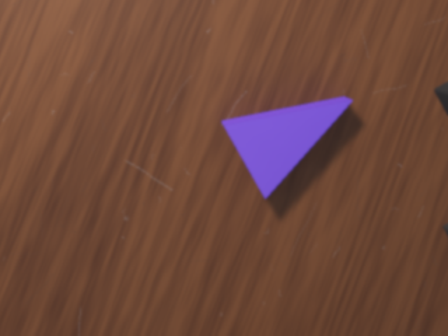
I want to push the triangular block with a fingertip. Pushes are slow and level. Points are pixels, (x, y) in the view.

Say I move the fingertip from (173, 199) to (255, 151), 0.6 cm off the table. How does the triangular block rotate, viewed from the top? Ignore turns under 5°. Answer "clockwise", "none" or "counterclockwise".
none
